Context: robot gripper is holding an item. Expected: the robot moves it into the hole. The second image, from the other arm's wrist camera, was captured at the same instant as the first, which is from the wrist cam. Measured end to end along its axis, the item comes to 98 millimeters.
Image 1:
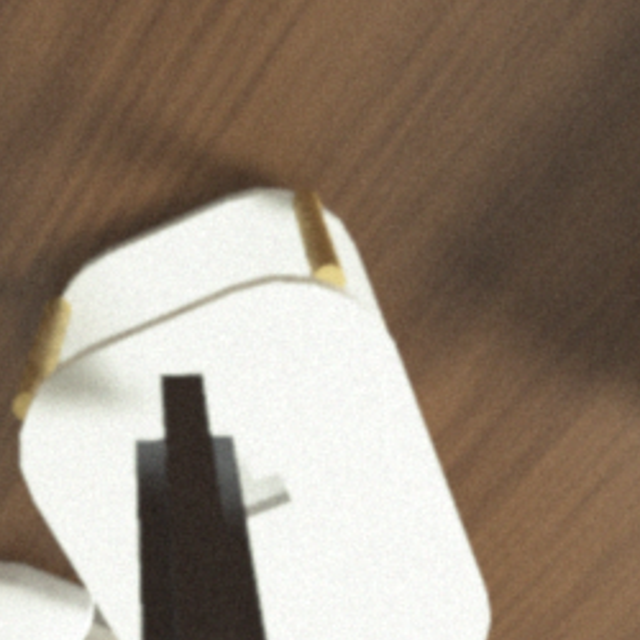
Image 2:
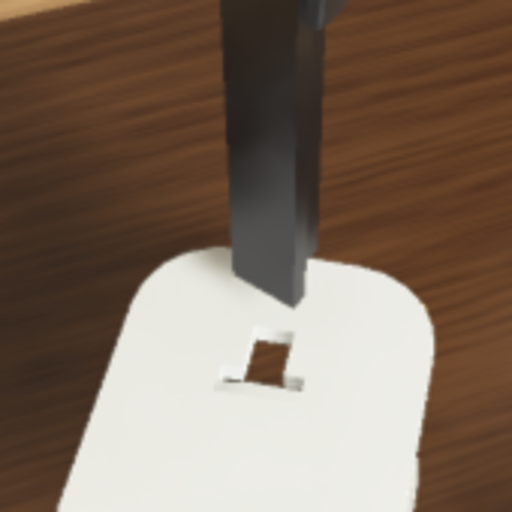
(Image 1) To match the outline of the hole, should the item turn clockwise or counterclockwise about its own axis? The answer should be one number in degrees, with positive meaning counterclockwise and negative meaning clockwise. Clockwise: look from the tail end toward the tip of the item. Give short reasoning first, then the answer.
Across its tip, its midline runs from [132, 419] to [233, 414]
Matched to the hole, that would run from [137, 436] to [229, 397]
So it's rolled about 23° clockwise
=> 23
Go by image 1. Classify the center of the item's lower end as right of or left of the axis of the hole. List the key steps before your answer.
Tip at [182, 417], hole at [225, 478]
Gap along the axis ≈ 9.3 mm
Pushed straight in, it lands at [183, 390]
Its miss has a component of 40.9 px left
Scale that way ≈ 6.47 px/mm
Offset = 40.9 / 6.47 = 6.3 mm
=> left
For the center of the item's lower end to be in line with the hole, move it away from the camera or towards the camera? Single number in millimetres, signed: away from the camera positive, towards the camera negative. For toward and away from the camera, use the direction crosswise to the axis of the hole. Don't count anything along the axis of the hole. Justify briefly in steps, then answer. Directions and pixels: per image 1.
Image 1: tip at [182, 417], hole at [225, 478]
Image 2: tip at [284, 267], hole at [265, 362]
Let g be the gap along the axis, d the offset away from image 1's camera, and s the offset to the right in image 1
s ≈ -6.3 mm
In image 1 it looks -9.1 mm out along the axis: 0.48 g + 0.88 d + 0.03 s = -9.1
In image 2 it looks 18.4 mm out along the axis: 0.58 g - 0.65 d - 0.48 s = 18.4
Solving: g = 9.4 mm, d = -15.3 mm
=> 15.3
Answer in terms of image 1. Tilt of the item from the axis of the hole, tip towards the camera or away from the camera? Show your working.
Tip at [182, 417]
30 mm back along its center line: [195, 539]
If it were straight, that would be at [180, 523]
The difference has a component of 16.4 px away from the camera
At about 7.03 px/mm, that's 16.4 / 7.03 = 2.3 mm
Its tail end leans asin(2.3 / 30) = 4° that way, so its tip points towards the camera
=> towards
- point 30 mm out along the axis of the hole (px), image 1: [230, 584]
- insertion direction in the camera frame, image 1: [-0.02, -0.53, 0.85]
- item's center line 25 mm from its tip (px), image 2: [284, 192]
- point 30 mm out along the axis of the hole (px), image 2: [264, 264]
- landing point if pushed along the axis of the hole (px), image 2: [284, 297]
